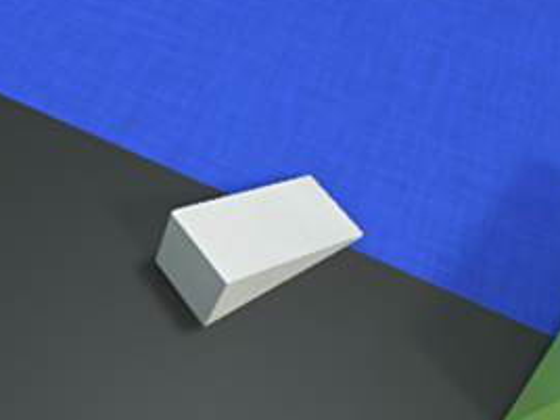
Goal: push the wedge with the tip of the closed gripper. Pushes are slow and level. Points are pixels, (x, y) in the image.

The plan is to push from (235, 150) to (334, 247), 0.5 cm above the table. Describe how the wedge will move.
It slides, and turns clockwise by about 45° (seen from above).
